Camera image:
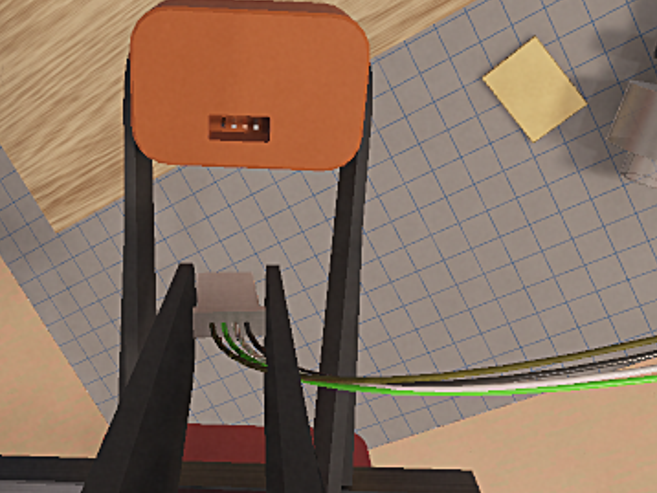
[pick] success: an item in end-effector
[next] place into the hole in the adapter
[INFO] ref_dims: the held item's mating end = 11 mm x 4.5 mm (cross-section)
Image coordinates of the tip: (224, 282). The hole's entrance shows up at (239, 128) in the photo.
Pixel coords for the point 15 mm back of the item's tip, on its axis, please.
(228, 318)
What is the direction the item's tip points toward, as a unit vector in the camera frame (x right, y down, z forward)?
[-0.09, -0.41, 0.91]
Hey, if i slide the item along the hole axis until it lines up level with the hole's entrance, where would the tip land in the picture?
(225, 278)
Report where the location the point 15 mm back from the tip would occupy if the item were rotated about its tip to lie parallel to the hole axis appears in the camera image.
(221, 318)
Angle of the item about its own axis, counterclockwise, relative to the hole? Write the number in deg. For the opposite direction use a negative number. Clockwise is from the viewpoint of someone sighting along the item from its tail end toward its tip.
+1
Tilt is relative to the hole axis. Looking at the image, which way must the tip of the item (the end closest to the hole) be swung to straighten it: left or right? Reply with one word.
right
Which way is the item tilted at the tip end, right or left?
Left
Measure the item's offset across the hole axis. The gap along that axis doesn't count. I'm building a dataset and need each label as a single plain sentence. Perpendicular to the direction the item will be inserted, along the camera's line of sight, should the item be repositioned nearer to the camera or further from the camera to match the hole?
It should be repositioned nearer to the camera.
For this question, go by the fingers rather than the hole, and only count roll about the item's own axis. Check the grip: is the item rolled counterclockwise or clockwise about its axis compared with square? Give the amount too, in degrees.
0°
